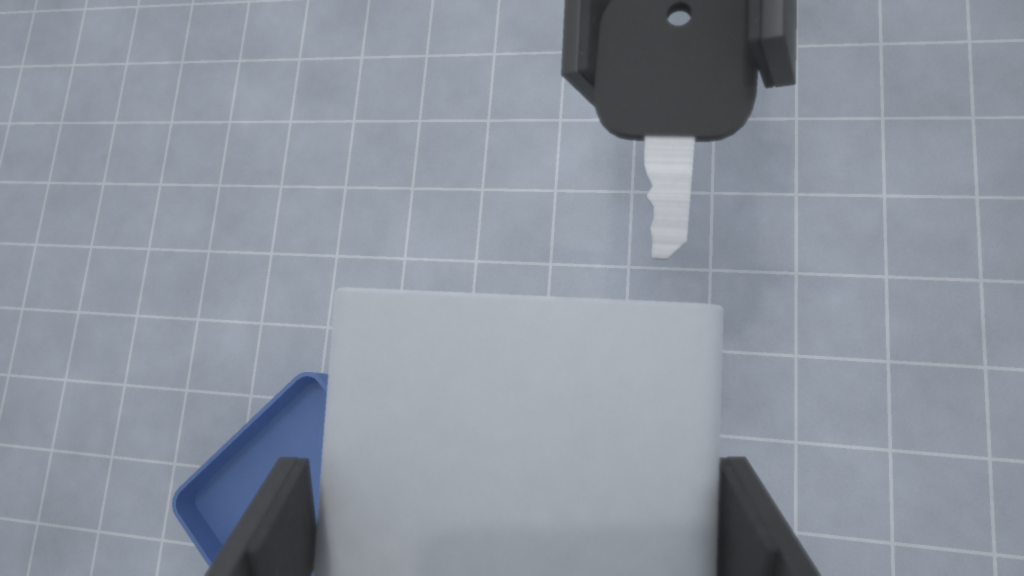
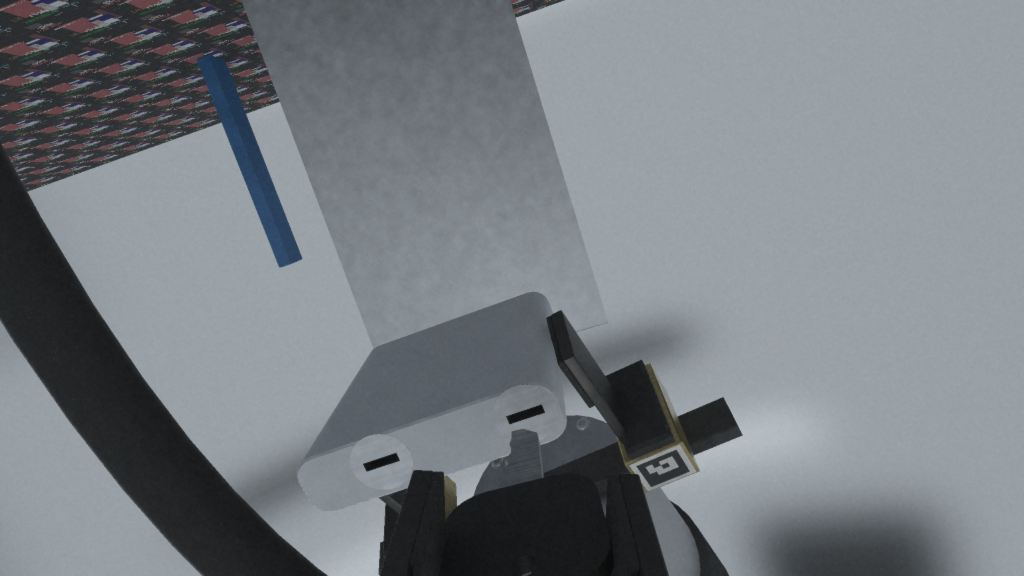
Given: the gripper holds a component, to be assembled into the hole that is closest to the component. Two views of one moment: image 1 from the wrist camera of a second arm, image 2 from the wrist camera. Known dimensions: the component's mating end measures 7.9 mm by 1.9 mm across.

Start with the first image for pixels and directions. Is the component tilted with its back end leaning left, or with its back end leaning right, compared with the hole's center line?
Right
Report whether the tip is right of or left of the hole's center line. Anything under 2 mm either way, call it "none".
none
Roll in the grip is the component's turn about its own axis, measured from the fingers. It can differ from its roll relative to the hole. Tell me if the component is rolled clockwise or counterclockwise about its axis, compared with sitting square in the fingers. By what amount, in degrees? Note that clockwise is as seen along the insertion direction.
Counterclockwise, 15.2 degrees
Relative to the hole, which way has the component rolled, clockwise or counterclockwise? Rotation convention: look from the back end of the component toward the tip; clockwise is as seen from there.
Clockwise
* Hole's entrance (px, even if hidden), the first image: (667, 305)
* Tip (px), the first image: (659, 258)
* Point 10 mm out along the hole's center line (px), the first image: (669, 242)
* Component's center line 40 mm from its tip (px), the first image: (679, 18)
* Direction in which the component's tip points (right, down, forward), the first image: [-0.10, 0.99, -0.08]
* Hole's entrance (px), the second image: (525, 414)
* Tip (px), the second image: (518, 434)
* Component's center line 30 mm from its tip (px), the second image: (523, 528)
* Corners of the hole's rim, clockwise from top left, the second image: (505, 416), (541, 404), (545, 412), (509, 424)
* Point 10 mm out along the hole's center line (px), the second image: (525, 438)
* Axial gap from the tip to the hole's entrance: 7.4 mm
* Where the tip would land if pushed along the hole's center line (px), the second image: (519, 416)
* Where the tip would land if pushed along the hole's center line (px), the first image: (657, 304)
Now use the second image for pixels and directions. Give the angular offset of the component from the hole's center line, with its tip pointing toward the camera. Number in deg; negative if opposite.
-1.0
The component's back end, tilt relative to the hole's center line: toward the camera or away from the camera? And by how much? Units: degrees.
Toward, 1.0 degrees
